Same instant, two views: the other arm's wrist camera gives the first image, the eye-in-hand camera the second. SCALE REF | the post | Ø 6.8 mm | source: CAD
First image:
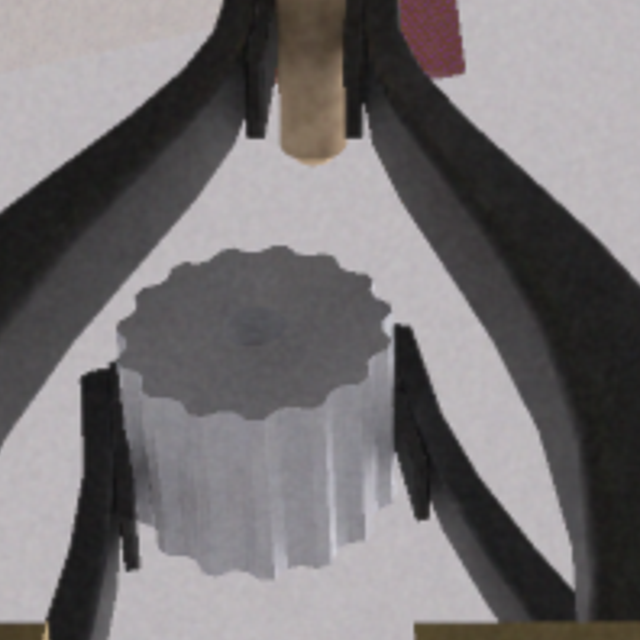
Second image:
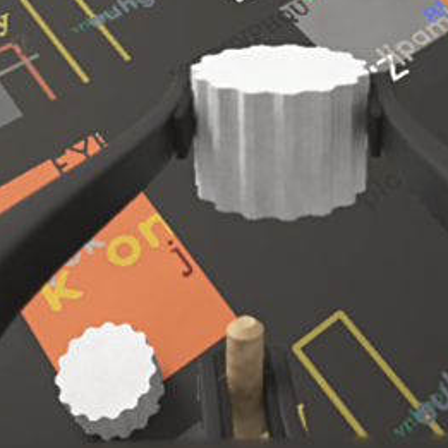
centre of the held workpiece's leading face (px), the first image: (254, 325)
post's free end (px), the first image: (313, 156)
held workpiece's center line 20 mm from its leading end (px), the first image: (264, 463)
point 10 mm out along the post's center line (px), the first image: (315, 238)
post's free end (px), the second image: (245, 321)
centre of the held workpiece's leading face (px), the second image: (281, 182)
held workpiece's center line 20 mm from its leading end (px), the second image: (280, 78)
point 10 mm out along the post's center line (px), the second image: (245, 273)
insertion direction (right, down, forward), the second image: [-0.04, 0.96, 0.29]
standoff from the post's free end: 25.3 mm
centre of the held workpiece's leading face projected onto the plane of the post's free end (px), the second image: (278, 302)
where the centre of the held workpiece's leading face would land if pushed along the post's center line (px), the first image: (247, 129)

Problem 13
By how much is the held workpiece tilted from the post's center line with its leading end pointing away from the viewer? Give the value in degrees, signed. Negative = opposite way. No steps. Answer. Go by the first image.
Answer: -0.1

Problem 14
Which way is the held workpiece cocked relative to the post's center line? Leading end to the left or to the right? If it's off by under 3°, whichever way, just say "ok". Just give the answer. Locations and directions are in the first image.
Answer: ok

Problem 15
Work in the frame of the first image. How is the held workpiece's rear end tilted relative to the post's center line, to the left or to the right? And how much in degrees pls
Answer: right, 1.4°

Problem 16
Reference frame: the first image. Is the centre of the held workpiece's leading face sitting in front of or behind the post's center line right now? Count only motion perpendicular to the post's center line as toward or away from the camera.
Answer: behind

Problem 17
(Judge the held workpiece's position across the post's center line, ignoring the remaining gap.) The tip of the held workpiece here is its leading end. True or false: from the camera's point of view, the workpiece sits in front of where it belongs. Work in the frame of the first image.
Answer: False

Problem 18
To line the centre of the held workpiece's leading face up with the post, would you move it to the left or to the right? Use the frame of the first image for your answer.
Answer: right

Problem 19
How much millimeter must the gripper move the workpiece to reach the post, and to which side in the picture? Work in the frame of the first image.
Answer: 6.8 mm to the right
